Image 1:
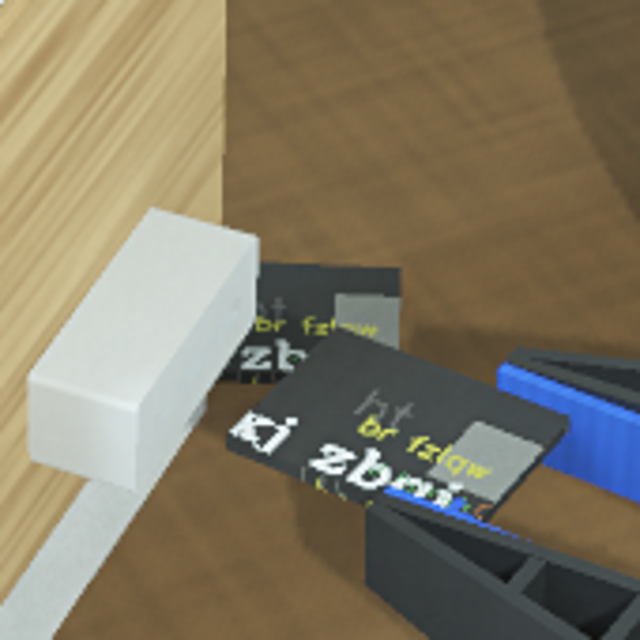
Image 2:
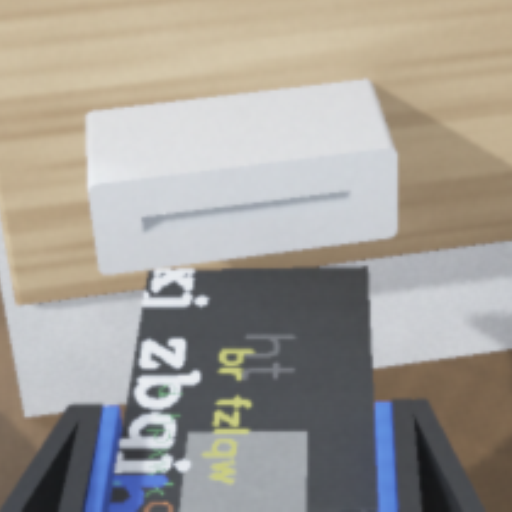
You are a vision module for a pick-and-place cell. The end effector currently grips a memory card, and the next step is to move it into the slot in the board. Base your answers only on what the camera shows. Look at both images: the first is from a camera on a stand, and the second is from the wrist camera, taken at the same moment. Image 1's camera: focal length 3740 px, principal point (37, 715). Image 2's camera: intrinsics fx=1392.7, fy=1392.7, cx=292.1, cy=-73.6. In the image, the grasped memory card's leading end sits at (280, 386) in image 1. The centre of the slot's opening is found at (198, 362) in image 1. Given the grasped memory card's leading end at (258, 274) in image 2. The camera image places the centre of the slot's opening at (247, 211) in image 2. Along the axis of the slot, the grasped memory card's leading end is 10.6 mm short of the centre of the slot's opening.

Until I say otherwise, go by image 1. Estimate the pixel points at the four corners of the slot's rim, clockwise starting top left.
(239, 295), (238, 311), (155, 432), (156, 416)
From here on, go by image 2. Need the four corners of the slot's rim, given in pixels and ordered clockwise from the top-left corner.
(141, 216), (350, 190), (350, 206), (142, 233)
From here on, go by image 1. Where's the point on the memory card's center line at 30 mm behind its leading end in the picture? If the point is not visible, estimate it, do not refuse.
(504, 475)
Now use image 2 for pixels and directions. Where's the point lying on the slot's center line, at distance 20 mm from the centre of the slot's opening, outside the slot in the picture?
(270, 337)
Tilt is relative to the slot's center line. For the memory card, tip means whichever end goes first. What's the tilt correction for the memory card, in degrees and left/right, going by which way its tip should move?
9.3° left
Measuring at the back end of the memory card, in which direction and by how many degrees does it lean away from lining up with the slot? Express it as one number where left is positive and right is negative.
+9.3°
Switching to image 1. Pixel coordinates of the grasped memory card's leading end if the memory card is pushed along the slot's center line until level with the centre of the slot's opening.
(198, 362)
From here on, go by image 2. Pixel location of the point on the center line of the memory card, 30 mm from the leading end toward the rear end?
(245, 500)
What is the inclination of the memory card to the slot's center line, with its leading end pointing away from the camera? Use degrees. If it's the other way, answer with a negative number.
2.7
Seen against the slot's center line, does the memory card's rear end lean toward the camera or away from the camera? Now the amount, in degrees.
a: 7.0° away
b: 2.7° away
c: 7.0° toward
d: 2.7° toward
d
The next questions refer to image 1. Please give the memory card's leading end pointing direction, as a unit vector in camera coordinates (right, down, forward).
[-0.82, -0.38, 0.43]
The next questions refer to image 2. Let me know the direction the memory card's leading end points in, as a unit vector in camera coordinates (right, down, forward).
[0.02, -0.46, 0.89]
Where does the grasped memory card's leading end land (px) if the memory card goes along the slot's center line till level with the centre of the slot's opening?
(246, 211)
